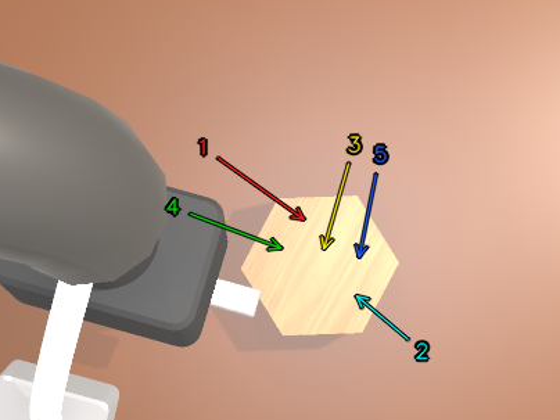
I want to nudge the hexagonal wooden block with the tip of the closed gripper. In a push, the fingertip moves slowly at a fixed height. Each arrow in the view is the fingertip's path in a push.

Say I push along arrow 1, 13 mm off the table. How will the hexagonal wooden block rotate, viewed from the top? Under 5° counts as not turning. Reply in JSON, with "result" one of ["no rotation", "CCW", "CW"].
{"result": "CW"}
